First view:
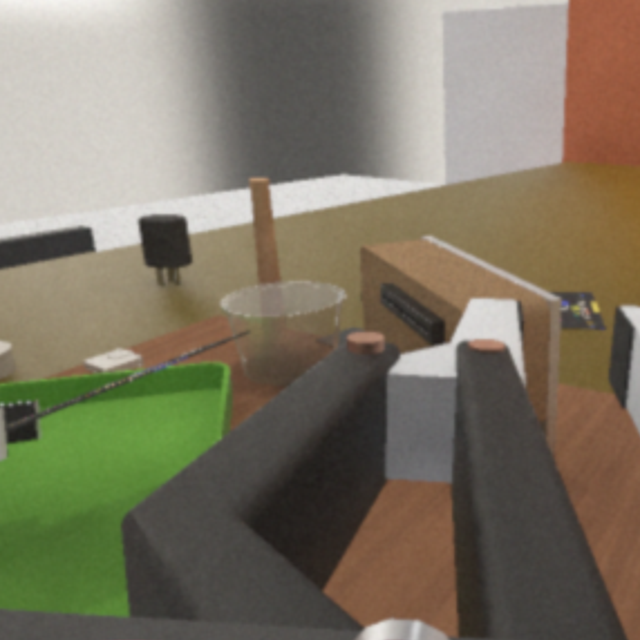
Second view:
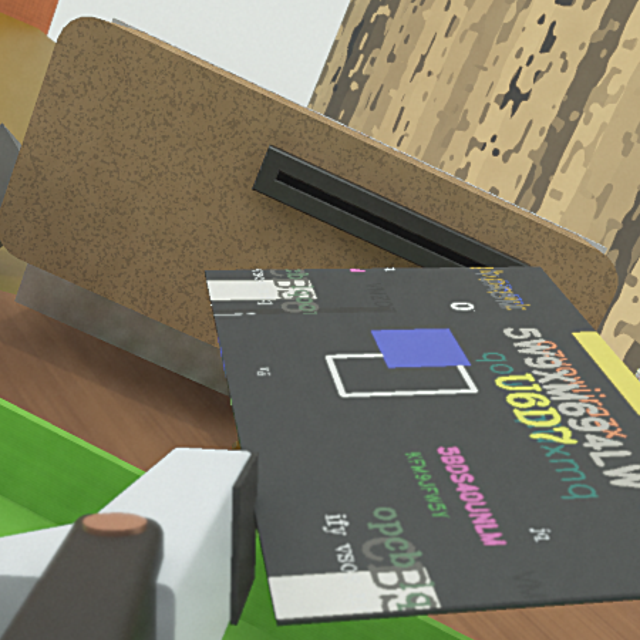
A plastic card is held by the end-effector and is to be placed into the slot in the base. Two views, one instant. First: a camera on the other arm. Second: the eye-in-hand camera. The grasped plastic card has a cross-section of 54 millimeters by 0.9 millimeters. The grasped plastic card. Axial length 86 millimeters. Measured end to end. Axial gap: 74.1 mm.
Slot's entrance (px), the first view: [403, 312]
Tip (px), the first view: [225, 339]
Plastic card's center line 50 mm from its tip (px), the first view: [91, 394]
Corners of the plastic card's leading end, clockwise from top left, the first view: [204, 345], [248, 330], [249, 332], [205, 347]
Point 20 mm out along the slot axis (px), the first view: [359, 319]
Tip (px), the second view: [377, 270]
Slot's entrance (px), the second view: [392, 228]
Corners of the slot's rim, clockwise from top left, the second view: [281, 172], [505, 276], [501, 283], [278, 180]
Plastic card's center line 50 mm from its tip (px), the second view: [459, 423]
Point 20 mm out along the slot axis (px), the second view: [389, 237]
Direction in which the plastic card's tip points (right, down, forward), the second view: [-0.20, -0.52, 0.83]
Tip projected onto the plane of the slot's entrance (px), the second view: [391, 229]
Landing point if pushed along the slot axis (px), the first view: [403, 313]
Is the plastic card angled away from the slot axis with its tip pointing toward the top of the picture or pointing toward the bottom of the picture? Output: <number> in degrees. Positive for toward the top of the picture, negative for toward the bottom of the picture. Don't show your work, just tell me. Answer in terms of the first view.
14
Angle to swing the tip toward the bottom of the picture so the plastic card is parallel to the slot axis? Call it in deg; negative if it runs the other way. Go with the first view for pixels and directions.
14
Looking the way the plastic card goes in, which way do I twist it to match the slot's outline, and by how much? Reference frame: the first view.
Clockwise, 21°
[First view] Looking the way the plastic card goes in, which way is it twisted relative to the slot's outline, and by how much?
Counterclockwise, 21°
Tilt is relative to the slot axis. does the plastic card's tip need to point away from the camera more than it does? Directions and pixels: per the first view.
no
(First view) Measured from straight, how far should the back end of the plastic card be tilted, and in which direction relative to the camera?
16°, away from the camera
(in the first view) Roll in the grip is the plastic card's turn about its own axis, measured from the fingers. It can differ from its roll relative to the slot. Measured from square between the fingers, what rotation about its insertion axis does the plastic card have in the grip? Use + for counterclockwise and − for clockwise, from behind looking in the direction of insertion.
-2°
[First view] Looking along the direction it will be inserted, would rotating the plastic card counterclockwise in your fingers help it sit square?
Yes
